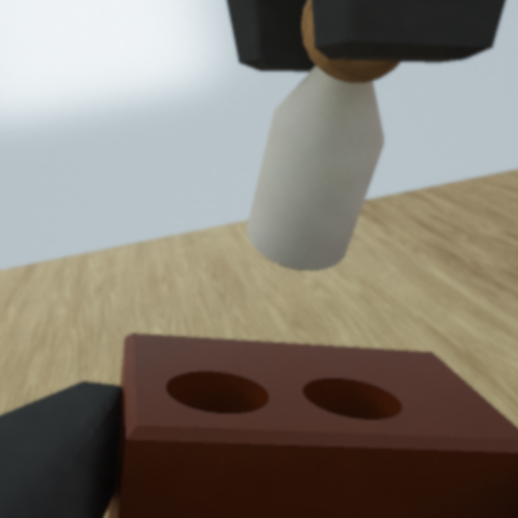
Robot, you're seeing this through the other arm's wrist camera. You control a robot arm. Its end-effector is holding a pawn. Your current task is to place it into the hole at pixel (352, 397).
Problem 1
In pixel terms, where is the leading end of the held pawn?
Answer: (296, 239)
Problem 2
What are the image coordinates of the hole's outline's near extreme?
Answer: (351, 418)
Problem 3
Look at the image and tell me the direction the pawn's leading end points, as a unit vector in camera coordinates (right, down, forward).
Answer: [-0.19, 0.75, 0.63]
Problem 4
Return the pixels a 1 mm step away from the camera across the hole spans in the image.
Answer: 2.8
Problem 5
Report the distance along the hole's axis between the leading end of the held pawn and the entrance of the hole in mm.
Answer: 20 mm
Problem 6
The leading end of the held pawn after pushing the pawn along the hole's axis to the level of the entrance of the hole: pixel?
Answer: (275, 385)
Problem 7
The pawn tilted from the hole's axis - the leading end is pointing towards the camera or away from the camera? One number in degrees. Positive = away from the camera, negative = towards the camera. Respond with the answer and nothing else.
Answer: +25.6
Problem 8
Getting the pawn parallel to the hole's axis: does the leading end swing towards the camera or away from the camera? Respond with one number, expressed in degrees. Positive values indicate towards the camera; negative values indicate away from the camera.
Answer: +25.6
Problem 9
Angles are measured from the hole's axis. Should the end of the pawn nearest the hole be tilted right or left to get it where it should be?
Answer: right
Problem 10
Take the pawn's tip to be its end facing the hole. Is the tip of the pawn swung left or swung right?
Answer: It's swung left.
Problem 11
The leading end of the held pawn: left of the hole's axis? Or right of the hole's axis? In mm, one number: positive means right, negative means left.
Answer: -10
